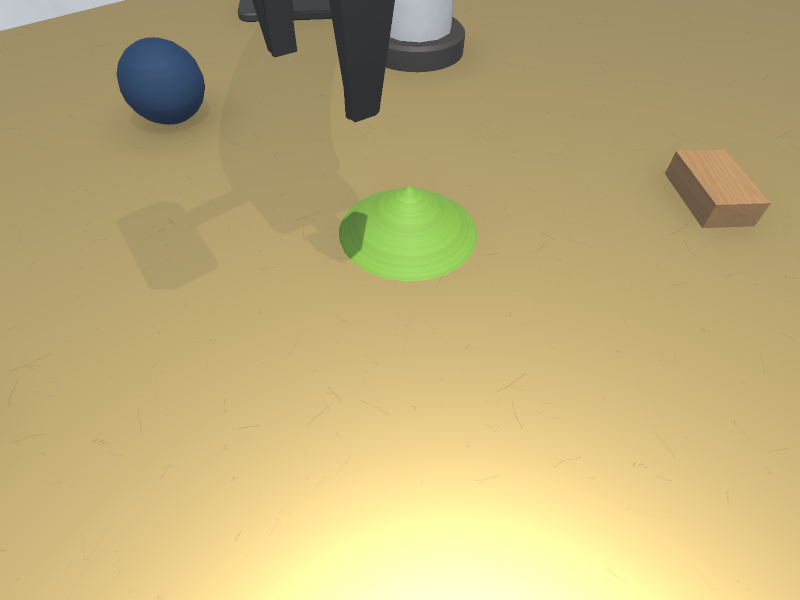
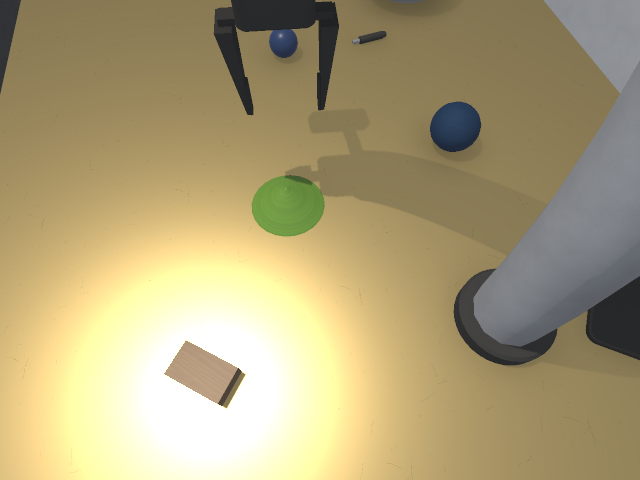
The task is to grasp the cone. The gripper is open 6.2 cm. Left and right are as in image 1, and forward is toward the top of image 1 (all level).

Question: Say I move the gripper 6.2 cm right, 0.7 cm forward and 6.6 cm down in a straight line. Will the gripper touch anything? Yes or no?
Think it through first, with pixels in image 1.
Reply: Path of the gripper's tip: (319, 82) to (451, 198)
Height above the table: 10.0 cm to 3.3 cm
Nothing is in the way.
Answer: No
